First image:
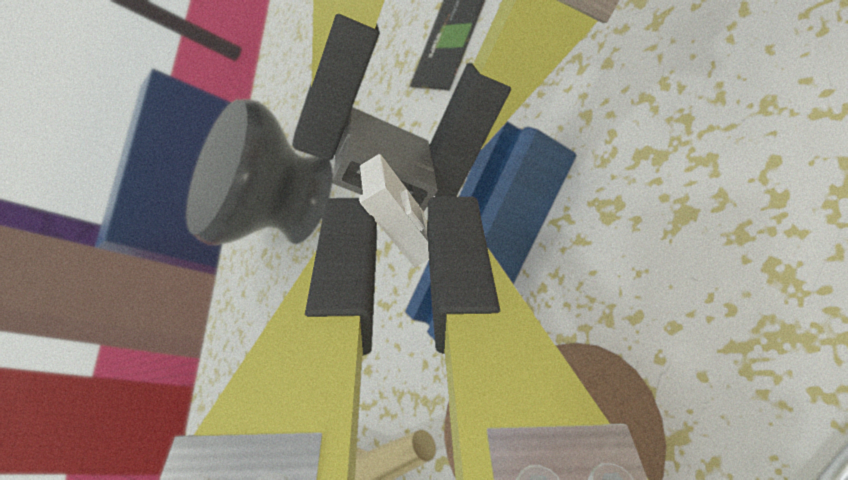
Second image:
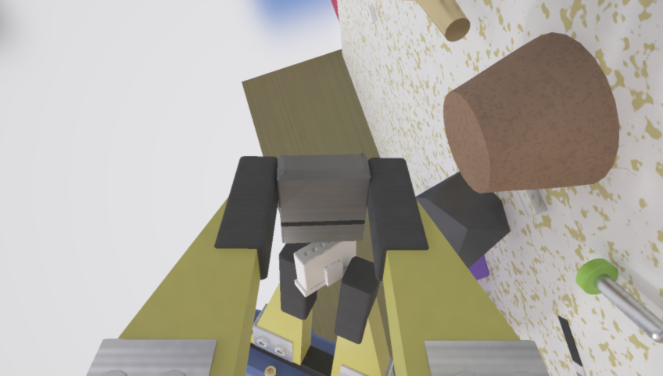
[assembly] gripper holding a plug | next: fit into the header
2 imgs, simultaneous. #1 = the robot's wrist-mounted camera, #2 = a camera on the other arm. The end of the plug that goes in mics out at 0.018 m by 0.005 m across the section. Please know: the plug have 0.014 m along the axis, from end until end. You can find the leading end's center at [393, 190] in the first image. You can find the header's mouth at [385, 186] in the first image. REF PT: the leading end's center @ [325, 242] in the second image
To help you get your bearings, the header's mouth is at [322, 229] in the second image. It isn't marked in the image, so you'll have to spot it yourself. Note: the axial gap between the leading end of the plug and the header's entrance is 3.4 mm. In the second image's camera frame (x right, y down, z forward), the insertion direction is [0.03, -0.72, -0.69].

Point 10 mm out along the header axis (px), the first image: [386, 212]
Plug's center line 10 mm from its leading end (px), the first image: [398, 217]
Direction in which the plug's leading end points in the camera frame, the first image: [-0.15, -0.61, 0.78]
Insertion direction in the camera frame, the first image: [-0.08, -0.61, 0.79]
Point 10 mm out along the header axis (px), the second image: [321, 252]
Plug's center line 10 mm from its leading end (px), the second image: [327, 265]
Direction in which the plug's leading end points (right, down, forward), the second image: [-0.04, -0.74, -0.67]
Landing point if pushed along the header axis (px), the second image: [325, 234]
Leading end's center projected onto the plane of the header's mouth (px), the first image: [392, 181]
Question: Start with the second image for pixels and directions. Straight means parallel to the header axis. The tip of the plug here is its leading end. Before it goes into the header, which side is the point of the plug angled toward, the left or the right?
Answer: It's angled toward the left.
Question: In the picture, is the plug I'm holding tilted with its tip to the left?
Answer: Yes
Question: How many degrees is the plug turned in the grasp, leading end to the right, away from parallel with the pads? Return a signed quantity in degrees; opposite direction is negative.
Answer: -6
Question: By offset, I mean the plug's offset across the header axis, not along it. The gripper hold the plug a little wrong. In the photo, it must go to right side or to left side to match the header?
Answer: Left side
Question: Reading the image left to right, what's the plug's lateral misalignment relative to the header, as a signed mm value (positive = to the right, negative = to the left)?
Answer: +1.0 mm
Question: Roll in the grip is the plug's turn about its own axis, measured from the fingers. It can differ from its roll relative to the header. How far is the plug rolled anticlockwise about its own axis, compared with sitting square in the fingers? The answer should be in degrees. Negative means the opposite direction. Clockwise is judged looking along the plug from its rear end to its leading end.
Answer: +31
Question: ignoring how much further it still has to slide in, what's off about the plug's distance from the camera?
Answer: it's too close
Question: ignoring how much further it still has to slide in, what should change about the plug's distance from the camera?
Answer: make it farther
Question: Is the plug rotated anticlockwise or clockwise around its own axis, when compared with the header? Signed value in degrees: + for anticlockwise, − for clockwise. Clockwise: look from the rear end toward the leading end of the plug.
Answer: -32
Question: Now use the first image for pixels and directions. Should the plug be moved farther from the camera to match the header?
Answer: Yes
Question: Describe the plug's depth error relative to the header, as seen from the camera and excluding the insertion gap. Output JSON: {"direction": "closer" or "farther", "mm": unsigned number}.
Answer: {"direction": "closer", "mm": 1.1}
